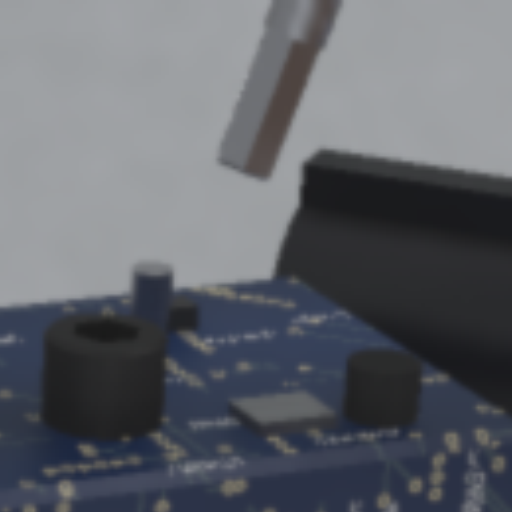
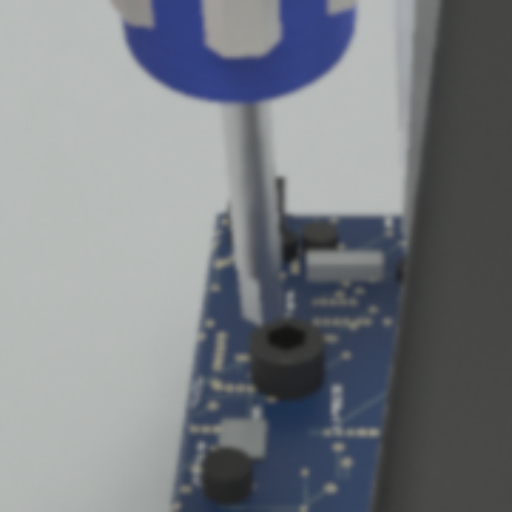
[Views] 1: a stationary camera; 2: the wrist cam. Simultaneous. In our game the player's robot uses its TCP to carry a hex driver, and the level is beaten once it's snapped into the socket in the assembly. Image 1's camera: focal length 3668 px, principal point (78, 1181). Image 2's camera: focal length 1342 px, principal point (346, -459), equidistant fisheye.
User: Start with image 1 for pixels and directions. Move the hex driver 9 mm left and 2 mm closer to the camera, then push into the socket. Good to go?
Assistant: Not yet. Swing the hex driver's upper end 18° left and 9° closer to the camera, pivoting on its tip. Then make that move, and push it straight in.
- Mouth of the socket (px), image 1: (106, 331)
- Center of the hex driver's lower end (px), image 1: (241, 170)
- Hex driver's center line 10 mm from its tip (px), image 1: (293, 36)
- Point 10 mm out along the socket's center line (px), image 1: (113, 197)
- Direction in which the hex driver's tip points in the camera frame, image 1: [-0.36, 0.86, 0.36]
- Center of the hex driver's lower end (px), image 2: (262, 309)
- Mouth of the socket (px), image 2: (286, 337)
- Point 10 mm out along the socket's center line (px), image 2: (285, 275)
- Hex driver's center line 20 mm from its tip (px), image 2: (254, 208)
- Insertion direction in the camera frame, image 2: [0.00, 1.00, 0.09]
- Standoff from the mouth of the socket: 12 mm
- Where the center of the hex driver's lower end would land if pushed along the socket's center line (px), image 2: (265, 385)
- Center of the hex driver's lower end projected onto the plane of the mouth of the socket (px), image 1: (230, 328)
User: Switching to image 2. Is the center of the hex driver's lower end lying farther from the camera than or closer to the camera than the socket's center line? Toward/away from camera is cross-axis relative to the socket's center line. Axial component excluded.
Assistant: Closer
